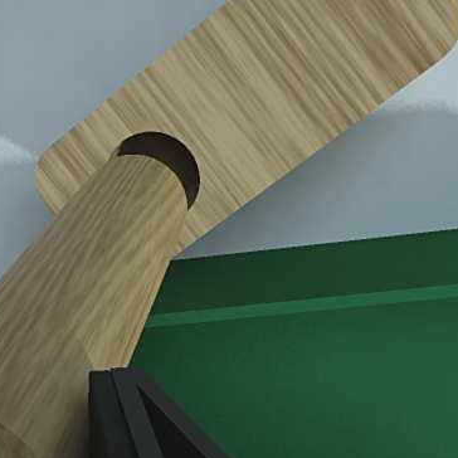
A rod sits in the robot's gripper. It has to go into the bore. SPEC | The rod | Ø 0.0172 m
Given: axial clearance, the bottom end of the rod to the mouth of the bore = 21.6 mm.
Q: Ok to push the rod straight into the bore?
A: Yes. It's lined up and straight, so slide it straight in.
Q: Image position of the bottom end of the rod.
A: (134, 206)
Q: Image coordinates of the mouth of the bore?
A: (151, 179)
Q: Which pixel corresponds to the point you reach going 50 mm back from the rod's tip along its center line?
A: (74, 304)
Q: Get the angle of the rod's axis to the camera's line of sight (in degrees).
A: 16°
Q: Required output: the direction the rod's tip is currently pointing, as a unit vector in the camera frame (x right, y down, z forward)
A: [0.15, -0.31, 0.94]
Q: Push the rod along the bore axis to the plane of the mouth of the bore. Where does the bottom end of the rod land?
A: (151, 179)
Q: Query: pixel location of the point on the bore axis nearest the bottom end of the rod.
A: (134, 207)
